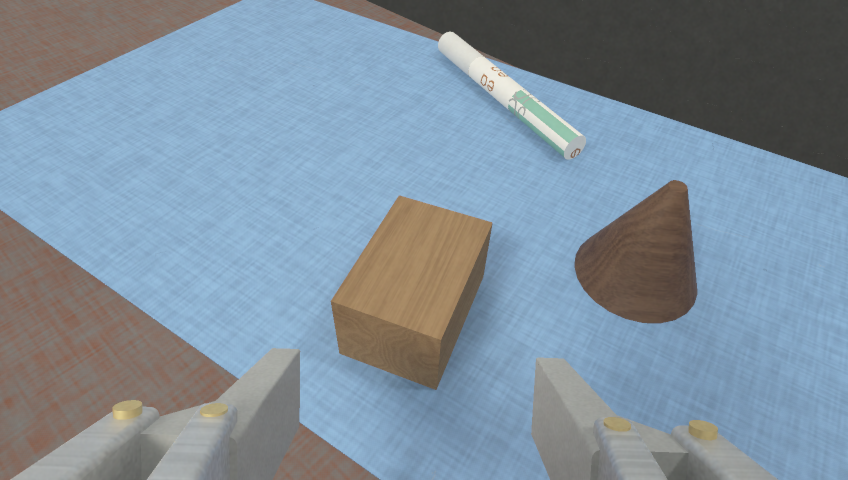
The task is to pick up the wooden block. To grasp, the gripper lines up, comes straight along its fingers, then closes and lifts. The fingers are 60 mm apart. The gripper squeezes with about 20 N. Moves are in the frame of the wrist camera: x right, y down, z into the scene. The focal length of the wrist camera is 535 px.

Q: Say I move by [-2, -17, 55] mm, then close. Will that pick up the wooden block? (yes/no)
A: no
